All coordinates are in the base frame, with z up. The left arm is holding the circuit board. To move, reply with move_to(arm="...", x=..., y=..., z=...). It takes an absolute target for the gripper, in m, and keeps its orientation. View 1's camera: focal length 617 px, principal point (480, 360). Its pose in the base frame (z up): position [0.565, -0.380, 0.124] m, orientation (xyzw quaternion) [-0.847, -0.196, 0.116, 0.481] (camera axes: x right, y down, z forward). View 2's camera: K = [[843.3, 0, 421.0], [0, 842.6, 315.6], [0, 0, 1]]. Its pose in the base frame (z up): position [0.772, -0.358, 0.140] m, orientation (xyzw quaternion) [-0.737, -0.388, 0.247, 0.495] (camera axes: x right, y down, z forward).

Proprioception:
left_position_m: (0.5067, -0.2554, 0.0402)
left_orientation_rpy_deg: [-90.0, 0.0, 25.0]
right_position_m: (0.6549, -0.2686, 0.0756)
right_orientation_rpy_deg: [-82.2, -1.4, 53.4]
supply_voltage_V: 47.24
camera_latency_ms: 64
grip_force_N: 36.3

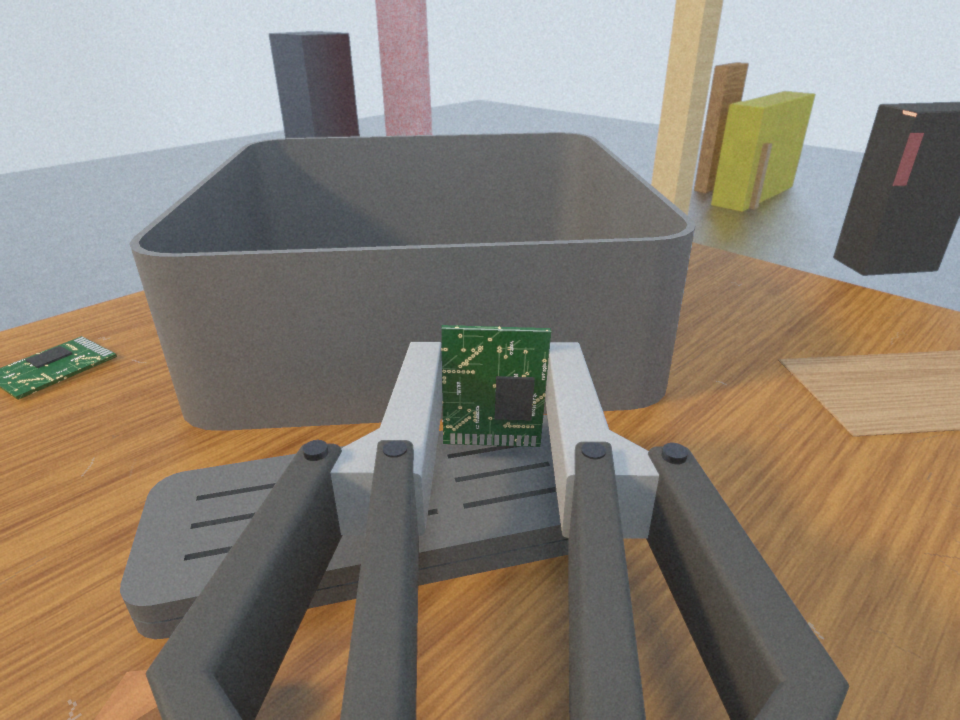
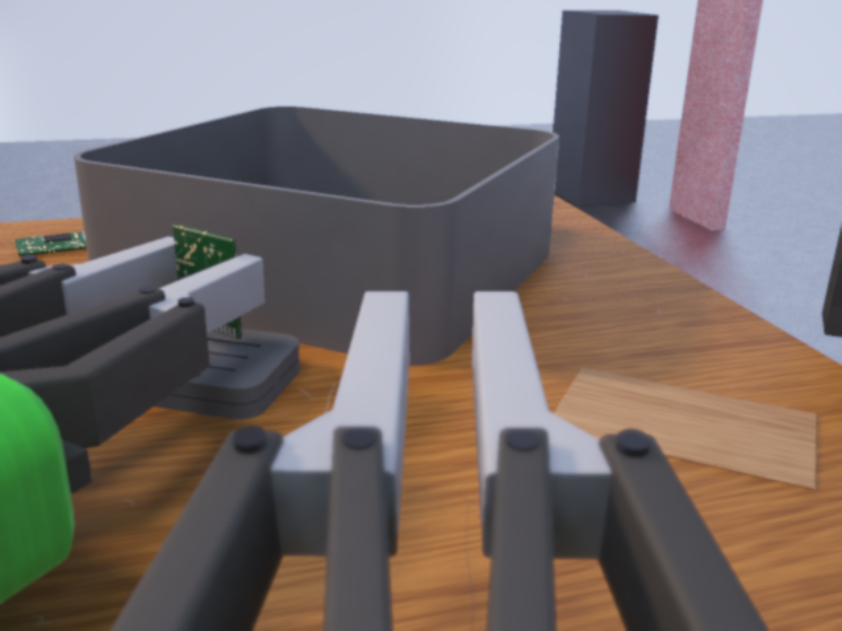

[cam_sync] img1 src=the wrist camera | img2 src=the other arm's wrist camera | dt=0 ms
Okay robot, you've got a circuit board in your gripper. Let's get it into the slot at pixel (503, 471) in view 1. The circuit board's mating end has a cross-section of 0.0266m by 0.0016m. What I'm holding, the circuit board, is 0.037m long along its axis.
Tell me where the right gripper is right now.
(0.6549, -0.2686, 0.0756)
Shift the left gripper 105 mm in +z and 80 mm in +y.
move_to(arm="left", x=0.5067, y=-0.1754, z=0.1452)
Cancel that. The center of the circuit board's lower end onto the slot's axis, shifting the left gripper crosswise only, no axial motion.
move_to(arm="left", x=0.5110, y=-0.2572, z=0.0402)
